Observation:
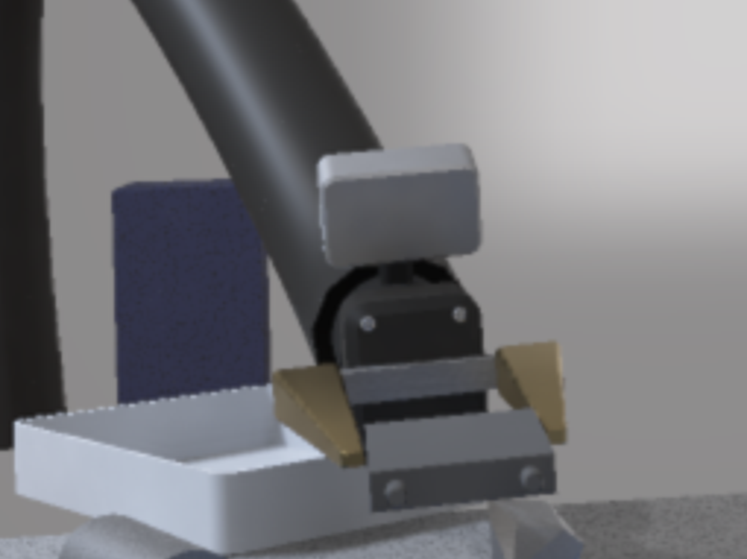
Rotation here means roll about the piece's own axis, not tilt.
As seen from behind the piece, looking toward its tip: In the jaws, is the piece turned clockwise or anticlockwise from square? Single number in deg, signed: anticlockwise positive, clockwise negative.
0
